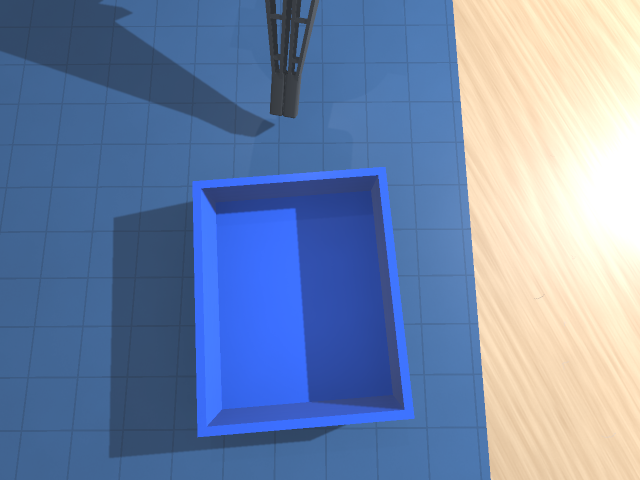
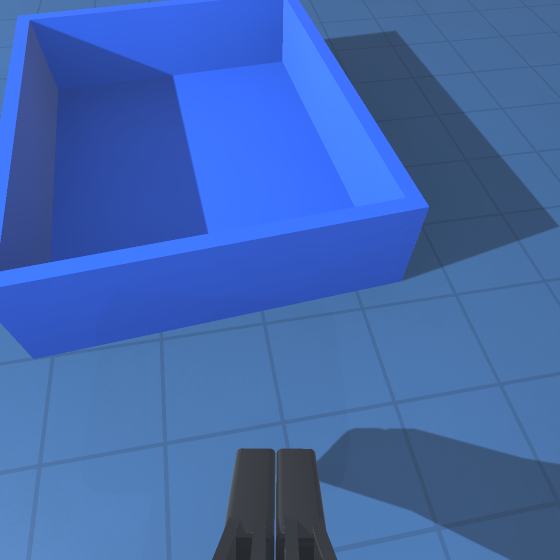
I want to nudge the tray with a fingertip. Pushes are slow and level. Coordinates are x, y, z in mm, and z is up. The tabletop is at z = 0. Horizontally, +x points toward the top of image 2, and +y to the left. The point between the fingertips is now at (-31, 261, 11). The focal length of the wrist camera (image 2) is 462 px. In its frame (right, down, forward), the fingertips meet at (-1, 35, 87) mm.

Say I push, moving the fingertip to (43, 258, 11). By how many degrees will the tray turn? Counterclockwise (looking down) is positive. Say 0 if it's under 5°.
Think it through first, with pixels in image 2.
The push goes from (275, 469) to (287, 195).
In image 2, it goes mostly up.
The center of mass is at (191, 147).
The push's line passes right of the center of mass.
Pushing up, right of the center of mass, turns it counterclockwise.
Answer: 12

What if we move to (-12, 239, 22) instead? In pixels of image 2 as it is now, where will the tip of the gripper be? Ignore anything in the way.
(390, 352)

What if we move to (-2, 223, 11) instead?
(442, 334)
